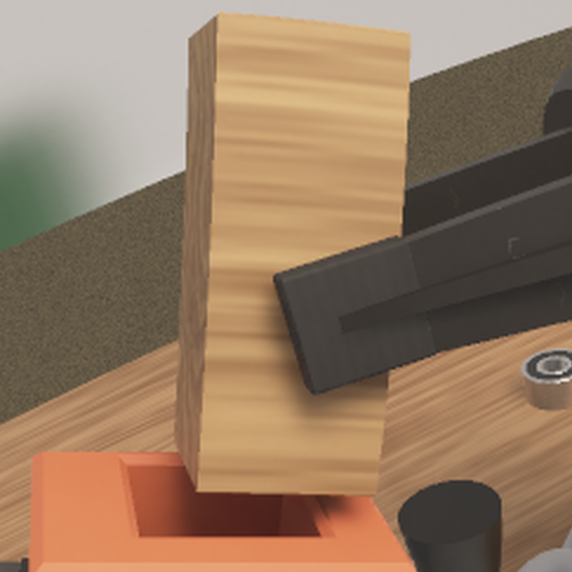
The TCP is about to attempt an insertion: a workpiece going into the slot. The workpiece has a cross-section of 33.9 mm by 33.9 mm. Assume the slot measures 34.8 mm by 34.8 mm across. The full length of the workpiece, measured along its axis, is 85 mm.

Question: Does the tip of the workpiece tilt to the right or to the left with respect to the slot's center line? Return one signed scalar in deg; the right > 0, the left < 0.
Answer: 1
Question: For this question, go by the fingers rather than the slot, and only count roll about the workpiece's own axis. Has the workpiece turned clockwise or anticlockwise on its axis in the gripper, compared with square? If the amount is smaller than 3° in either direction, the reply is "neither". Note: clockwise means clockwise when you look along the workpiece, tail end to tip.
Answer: neither
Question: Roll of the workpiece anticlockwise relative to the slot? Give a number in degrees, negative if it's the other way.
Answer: 0
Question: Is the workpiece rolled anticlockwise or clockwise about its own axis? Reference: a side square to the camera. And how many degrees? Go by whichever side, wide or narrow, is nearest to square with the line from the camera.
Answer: anticlockwise, 13°
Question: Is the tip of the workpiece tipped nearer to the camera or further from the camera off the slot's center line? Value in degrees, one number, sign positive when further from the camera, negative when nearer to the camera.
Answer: -7
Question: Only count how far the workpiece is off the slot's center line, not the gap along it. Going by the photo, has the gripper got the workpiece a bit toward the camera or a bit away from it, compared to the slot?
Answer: A bit away from the camera, 2.5 mm.
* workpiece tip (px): (268, 468)
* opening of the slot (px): (220, 492)
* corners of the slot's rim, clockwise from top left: (126, 457), (287, 459), (325, 533), (140, 533)
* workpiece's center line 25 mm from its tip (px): (278, 344)
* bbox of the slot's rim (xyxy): [126, 457, 325, 533]
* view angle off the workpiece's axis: 74°
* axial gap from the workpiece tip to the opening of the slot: 5.1 mm
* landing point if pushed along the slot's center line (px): (266, 492)
